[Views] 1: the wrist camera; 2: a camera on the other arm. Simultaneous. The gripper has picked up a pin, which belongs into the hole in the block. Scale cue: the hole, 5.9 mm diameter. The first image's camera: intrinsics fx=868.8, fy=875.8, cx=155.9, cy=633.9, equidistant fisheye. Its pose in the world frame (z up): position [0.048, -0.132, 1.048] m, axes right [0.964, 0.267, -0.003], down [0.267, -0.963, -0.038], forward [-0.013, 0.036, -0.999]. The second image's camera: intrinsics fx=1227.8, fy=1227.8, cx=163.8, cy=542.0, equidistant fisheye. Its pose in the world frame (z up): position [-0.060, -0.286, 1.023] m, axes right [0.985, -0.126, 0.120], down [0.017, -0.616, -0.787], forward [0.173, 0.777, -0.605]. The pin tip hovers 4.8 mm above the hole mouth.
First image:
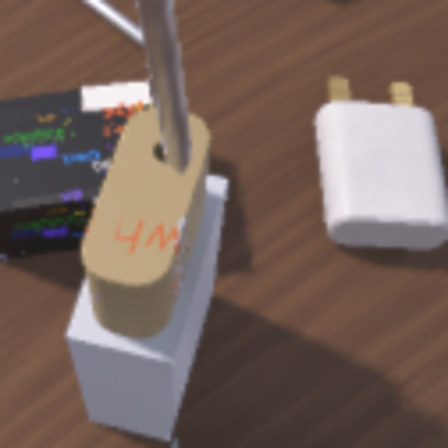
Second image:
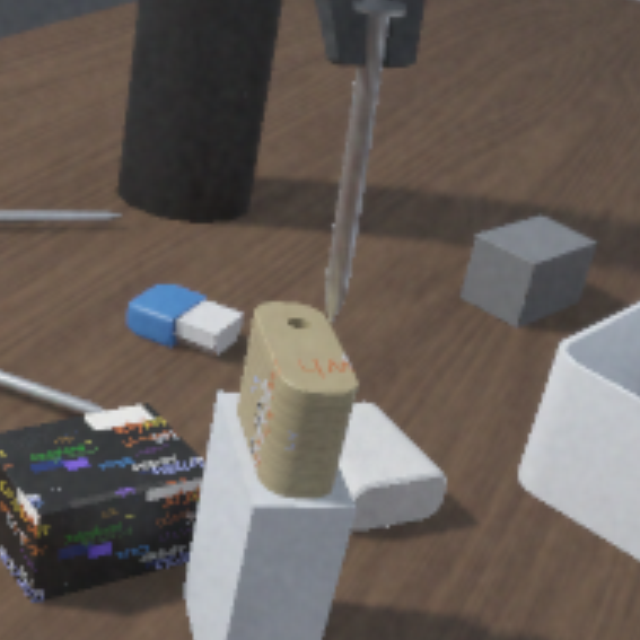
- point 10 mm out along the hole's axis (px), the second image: [306, 286]
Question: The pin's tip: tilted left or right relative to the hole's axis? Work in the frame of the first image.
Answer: right
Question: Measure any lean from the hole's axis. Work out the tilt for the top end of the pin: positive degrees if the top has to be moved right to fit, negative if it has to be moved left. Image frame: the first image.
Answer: +5°
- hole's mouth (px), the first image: [166, 151]
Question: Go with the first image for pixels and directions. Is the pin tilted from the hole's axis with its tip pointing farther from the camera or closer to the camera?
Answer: farther
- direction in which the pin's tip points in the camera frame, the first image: [0.10, -0.02, 1.00]
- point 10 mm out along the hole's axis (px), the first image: [167, 124]
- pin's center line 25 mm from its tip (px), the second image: [345, 229]
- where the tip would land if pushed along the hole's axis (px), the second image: [327, 340]
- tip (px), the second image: [330, 322]
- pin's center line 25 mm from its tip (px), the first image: [171, 107]
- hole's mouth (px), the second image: [299, 323]
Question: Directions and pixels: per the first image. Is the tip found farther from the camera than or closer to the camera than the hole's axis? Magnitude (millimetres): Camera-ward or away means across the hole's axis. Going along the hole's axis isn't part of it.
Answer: 9 mm closer
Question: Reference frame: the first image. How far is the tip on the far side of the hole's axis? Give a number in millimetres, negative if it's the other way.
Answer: -9
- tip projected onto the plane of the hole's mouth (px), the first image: [181, 186]
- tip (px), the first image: [181, 174]
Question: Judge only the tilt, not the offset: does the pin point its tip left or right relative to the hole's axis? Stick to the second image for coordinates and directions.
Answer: right
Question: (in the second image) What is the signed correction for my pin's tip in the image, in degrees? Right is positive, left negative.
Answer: -3°
